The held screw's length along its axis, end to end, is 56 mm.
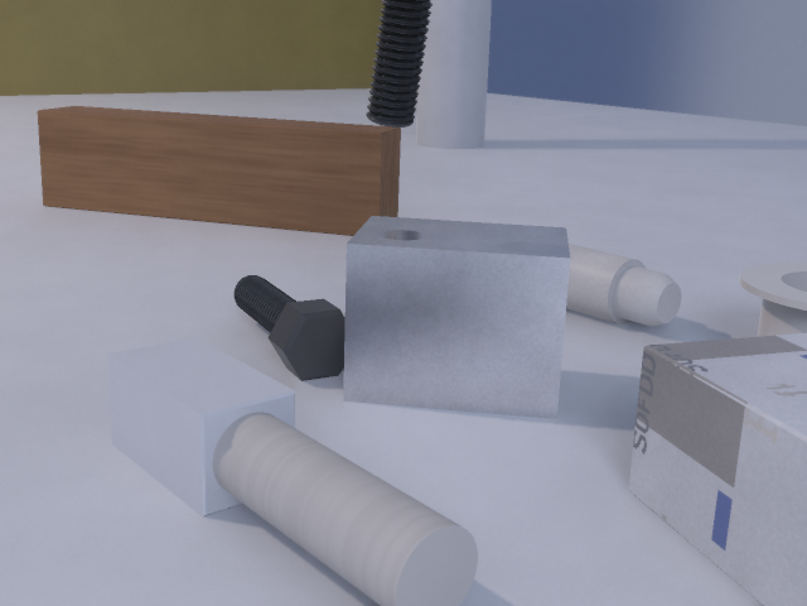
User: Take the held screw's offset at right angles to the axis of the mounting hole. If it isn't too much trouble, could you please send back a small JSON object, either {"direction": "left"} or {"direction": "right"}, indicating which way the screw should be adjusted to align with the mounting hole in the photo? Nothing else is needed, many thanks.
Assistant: {"direction": "right"}
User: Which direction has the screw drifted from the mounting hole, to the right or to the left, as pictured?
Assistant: It has drifted to the left.
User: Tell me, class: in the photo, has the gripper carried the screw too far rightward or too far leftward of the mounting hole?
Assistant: It has carried it too far leftward.
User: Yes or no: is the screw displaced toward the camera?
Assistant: Yes
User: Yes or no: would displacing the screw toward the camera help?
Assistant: No
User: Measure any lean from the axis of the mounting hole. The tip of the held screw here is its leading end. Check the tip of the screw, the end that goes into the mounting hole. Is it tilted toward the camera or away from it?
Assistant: Away from it
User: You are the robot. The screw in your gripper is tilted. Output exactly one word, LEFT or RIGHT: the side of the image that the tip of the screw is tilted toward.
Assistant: LEFT
